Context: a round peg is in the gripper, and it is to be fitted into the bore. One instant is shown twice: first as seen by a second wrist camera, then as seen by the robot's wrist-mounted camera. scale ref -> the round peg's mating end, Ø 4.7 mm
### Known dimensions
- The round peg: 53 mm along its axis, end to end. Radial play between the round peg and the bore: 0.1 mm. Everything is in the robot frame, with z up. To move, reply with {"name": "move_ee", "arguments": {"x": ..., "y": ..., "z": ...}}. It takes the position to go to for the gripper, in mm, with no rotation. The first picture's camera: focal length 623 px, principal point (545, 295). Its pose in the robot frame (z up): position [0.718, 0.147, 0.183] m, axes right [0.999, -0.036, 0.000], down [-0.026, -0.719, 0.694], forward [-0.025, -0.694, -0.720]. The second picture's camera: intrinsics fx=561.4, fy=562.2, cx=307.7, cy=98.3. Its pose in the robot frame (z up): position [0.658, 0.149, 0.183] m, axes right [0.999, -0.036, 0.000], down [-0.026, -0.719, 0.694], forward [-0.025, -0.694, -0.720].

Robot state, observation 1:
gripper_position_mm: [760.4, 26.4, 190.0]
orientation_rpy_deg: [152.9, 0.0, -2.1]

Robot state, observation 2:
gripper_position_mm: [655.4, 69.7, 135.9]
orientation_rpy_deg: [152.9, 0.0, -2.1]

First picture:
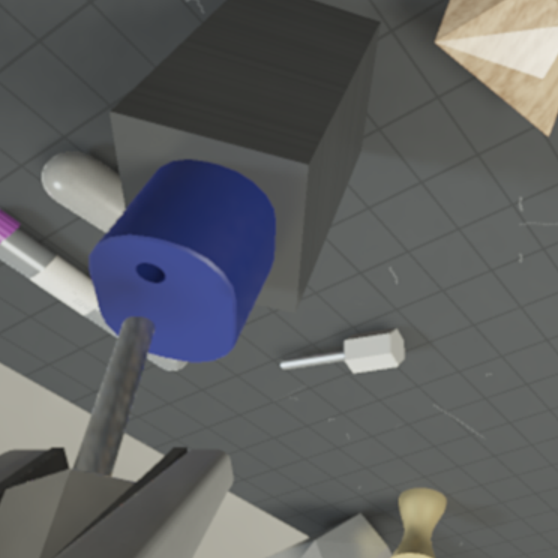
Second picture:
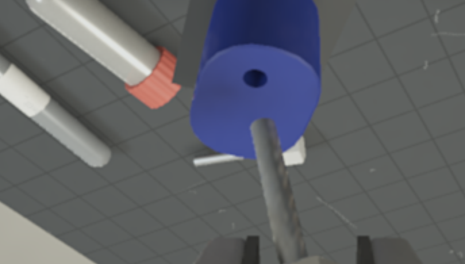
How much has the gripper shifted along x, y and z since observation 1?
[-105.0, 43.3, -54.1]
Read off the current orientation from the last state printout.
[152.9, 0.0, -2.1]
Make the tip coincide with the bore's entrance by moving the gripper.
{"name": "move_ee", "arguments": {"x": 653.4, "y": 72.0, "z": 125.0}}
